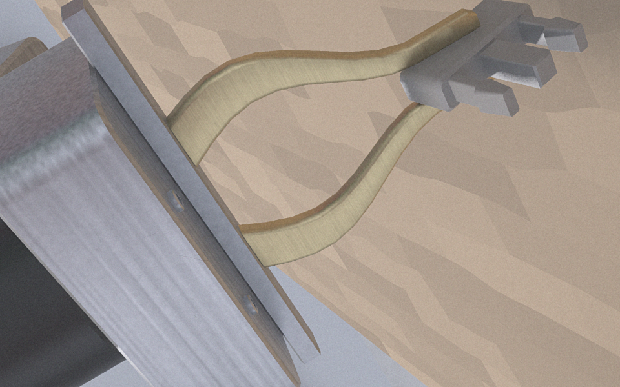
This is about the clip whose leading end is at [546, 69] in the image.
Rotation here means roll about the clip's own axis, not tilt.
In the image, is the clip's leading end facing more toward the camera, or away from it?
toward

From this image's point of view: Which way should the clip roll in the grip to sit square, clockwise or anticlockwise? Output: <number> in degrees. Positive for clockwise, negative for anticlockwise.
0
